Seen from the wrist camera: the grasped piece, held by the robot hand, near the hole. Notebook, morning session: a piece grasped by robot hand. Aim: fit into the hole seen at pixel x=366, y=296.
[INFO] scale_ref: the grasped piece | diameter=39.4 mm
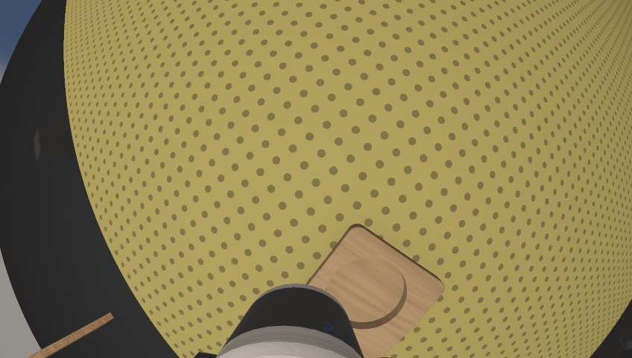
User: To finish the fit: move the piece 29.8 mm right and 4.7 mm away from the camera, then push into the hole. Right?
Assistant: No. Tilt the piece's back end 7° left and 9° away from the camera, pivoting on its leading end. Then make that move, and guide it straight in.

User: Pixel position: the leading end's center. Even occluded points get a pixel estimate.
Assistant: (297, 329)

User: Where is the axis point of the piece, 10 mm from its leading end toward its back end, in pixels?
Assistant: (296, 341)

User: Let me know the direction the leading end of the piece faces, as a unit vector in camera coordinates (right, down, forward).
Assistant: [-0.02, 0.15, 0.99]

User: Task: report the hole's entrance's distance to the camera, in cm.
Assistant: 13.5 cm

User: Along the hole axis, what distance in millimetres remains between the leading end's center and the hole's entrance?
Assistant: 39.8 mm

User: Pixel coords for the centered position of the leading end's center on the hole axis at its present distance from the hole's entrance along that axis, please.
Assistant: (375, 340)

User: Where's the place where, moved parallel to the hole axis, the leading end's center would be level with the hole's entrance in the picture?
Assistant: (310, 287)

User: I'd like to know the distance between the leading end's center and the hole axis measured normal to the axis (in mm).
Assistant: 30.1 mm
